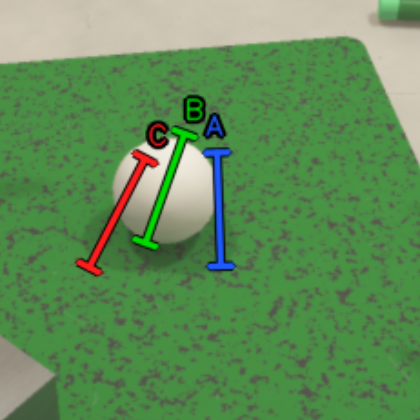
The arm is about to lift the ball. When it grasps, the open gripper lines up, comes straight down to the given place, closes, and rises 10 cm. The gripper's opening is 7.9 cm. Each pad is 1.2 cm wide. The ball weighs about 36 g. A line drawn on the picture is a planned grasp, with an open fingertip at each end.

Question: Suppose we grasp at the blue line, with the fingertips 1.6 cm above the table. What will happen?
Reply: A finger catches its edge, and pushes it aside.
